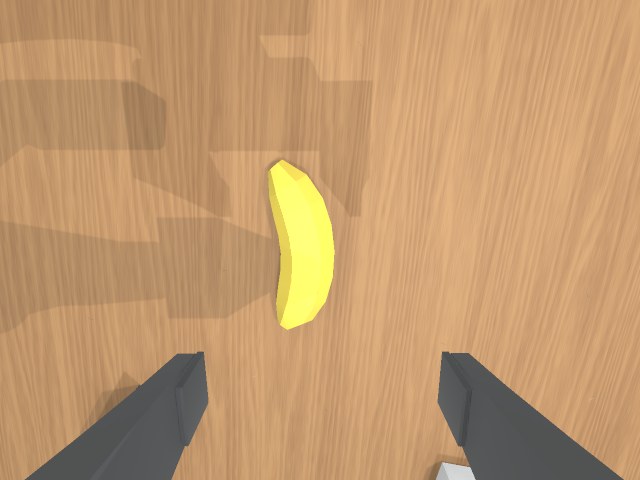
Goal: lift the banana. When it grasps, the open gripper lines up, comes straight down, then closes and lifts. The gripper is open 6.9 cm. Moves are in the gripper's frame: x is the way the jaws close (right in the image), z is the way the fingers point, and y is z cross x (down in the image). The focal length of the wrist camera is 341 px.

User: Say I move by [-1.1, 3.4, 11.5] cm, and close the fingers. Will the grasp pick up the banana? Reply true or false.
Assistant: true

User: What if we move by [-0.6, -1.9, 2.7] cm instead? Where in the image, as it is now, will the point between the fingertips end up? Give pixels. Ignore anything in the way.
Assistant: [304, 284]
